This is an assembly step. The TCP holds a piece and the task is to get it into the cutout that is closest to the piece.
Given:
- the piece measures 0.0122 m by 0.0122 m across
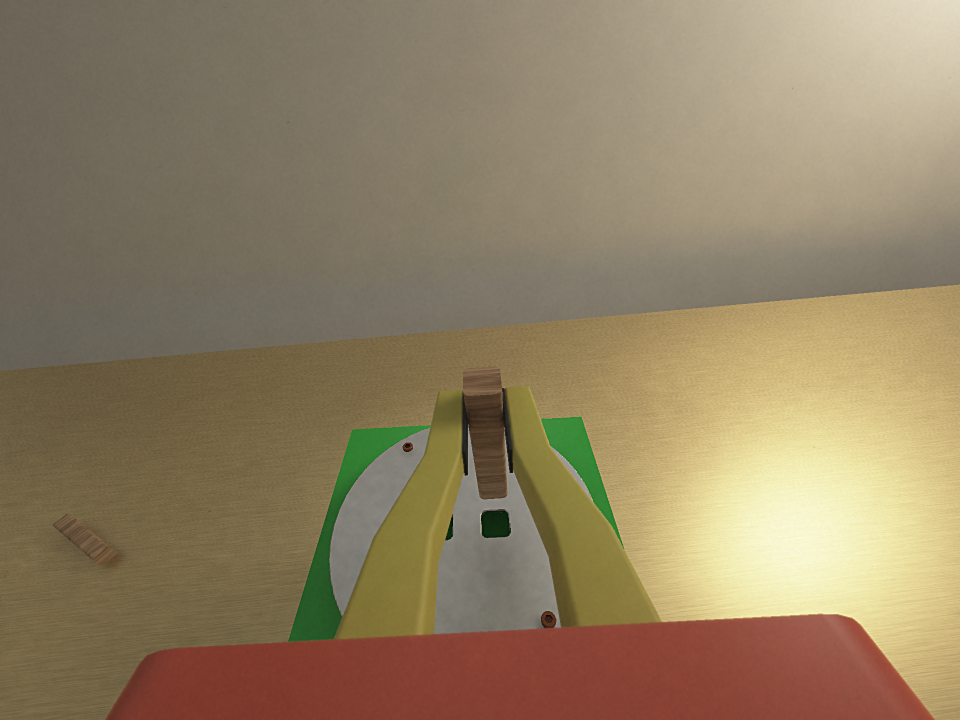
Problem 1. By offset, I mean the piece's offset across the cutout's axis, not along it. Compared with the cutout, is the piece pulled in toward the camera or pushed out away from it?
Pushed out
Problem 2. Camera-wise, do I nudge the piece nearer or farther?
nearer
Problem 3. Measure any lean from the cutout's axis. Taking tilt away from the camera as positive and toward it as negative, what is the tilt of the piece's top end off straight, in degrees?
-6°
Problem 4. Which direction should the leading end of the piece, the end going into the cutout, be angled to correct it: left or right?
left
